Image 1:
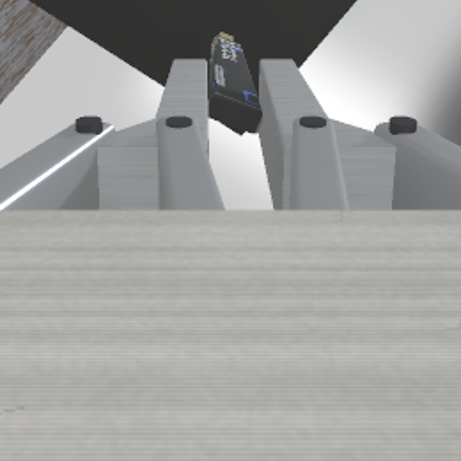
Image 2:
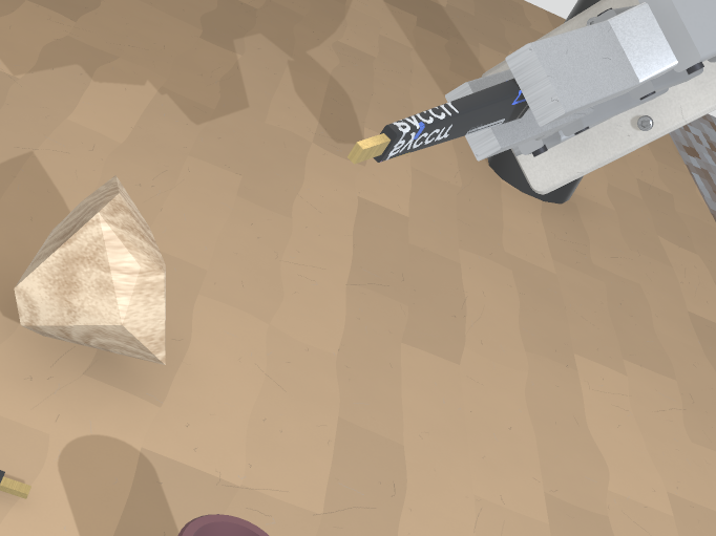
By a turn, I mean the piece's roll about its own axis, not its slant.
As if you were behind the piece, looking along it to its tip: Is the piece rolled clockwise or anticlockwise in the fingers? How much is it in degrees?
21° clockwise
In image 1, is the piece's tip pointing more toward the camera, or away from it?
Away
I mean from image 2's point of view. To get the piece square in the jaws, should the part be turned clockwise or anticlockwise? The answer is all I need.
Clockwise
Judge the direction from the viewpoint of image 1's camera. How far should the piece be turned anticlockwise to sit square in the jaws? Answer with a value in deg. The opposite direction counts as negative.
21
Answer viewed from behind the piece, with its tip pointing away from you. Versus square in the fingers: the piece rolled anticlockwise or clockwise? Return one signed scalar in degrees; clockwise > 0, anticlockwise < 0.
21
